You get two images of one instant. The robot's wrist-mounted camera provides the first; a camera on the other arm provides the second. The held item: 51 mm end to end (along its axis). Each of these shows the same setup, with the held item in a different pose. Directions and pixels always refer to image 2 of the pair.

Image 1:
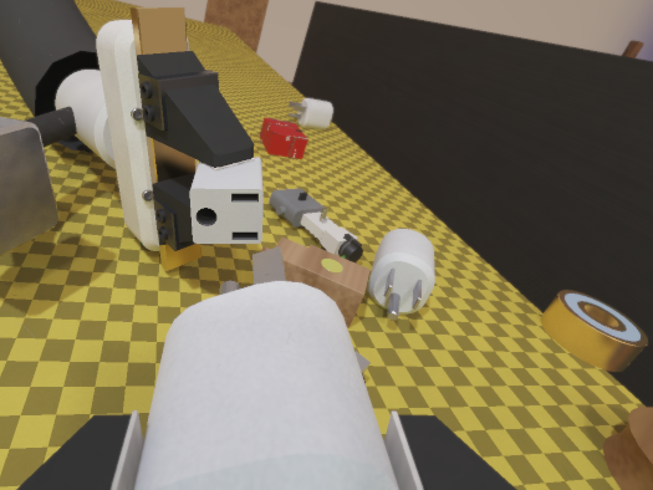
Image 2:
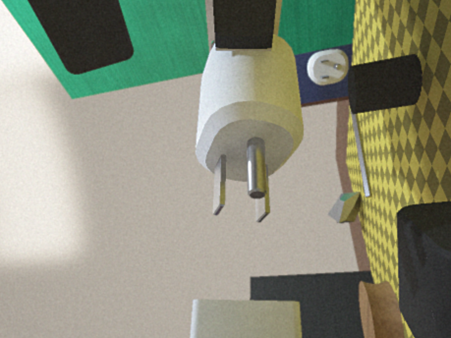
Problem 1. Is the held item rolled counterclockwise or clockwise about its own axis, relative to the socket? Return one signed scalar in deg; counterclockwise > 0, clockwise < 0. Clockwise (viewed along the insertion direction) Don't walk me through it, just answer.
19.7
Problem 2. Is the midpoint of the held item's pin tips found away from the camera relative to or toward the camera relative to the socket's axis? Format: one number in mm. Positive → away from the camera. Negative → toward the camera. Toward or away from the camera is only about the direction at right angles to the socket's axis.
7.7
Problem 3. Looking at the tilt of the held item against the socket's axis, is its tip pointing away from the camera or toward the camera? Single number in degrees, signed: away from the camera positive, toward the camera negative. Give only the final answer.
-1.4
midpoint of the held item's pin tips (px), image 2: (248, 206)
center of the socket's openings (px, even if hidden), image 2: (244, 310)
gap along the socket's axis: 26.9 mm

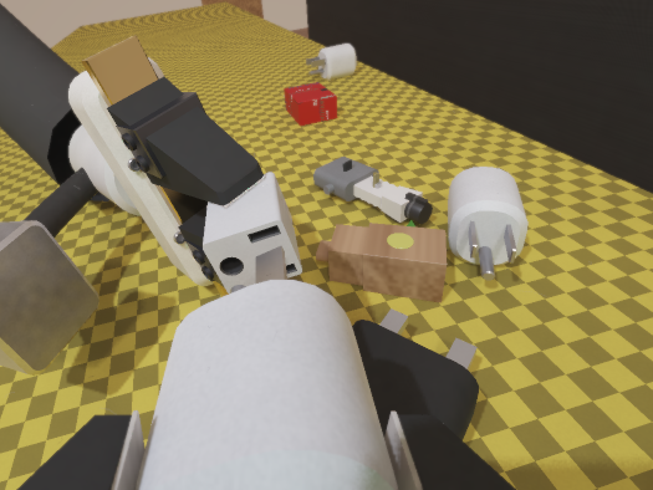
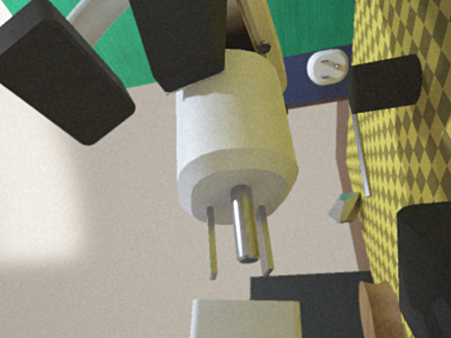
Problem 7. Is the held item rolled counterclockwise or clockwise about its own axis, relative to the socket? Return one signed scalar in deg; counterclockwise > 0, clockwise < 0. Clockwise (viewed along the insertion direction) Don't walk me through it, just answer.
7.0
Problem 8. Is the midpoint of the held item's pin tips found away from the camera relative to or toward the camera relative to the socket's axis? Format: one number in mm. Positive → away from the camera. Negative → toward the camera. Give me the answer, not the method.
1.9
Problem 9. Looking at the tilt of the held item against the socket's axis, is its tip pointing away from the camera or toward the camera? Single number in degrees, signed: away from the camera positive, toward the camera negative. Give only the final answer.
0.6
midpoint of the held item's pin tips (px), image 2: (244, 269)
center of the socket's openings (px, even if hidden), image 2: (244, 310)
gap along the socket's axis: 8.7 mm

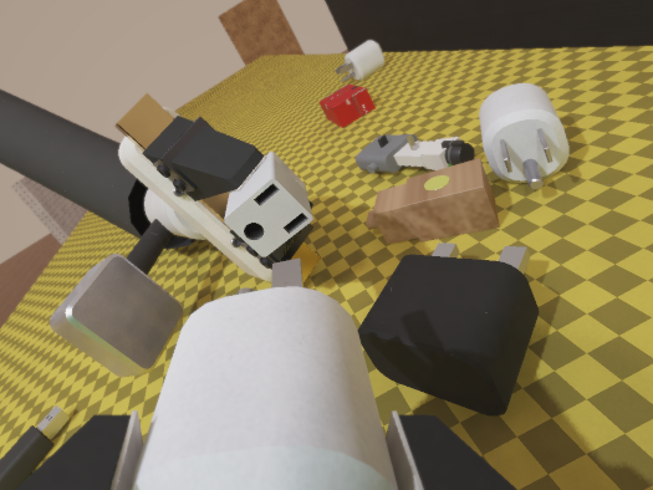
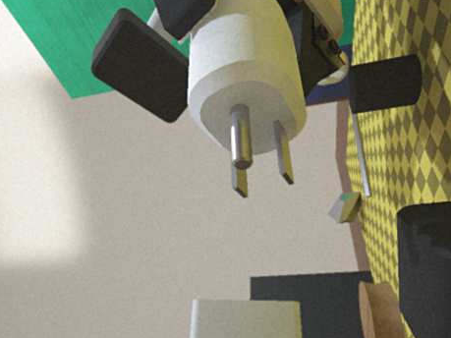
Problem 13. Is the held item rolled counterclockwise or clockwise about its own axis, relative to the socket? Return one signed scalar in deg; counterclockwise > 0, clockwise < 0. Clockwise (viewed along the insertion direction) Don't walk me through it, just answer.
-28.3
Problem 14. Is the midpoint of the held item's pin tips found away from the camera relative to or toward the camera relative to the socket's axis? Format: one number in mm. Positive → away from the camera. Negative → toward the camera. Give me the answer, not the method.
-1.0
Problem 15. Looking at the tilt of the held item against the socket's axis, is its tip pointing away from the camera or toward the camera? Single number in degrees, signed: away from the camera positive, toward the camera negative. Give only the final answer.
-0.1
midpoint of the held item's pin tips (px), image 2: (254, 177)
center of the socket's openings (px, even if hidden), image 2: (244, 310)
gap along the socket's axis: 30.0 mm

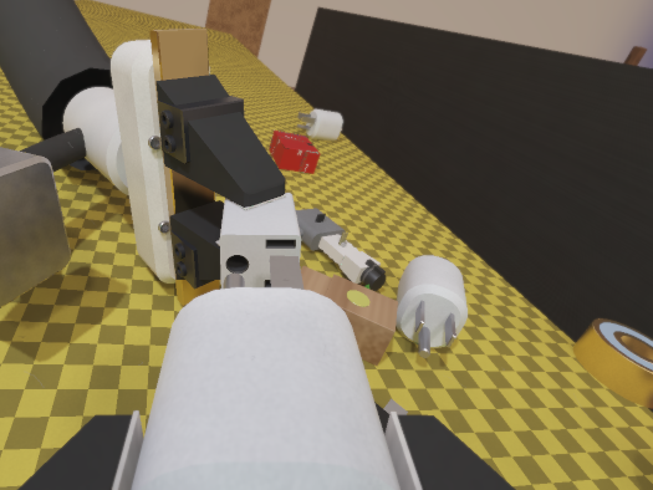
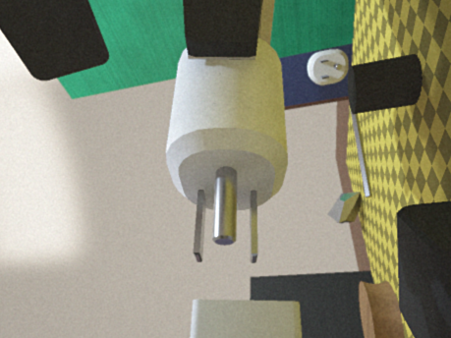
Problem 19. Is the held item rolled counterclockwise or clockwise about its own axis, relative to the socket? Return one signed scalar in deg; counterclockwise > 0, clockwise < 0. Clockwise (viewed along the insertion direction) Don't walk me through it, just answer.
0.0
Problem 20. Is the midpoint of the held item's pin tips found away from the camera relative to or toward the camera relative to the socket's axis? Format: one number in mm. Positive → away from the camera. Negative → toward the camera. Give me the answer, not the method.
-0.2
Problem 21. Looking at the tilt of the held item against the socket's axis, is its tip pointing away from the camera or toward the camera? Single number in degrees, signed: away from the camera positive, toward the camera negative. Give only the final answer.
0.3
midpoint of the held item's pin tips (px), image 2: (225, 251)
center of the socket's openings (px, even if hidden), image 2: (244, 310)
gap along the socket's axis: 11.8 mm

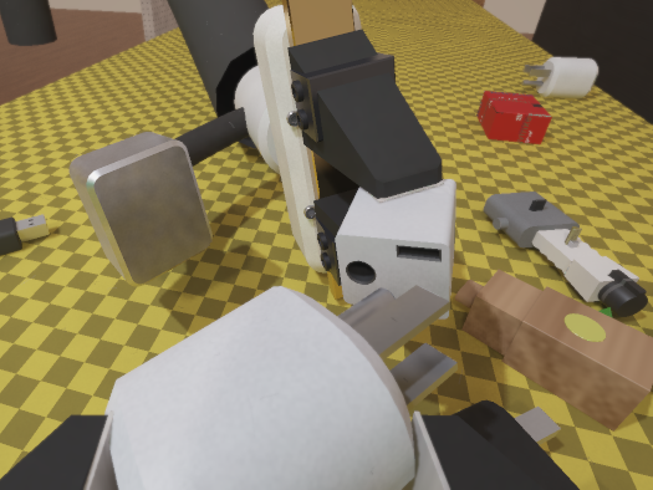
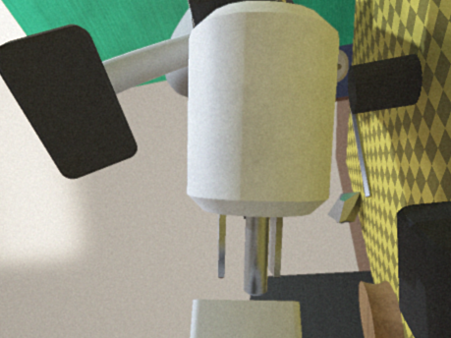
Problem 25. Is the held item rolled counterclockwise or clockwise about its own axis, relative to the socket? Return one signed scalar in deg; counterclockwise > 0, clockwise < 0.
6.7
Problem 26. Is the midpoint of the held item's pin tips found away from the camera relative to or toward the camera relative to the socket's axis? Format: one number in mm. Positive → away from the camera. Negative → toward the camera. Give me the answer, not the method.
5.0
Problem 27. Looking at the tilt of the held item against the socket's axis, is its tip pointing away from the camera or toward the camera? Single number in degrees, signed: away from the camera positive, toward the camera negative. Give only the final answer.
33.7
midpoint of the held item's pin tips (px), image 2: (250, 281)
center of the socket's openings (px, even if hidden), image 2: (244, 310)
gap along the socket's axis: 6.8 mm
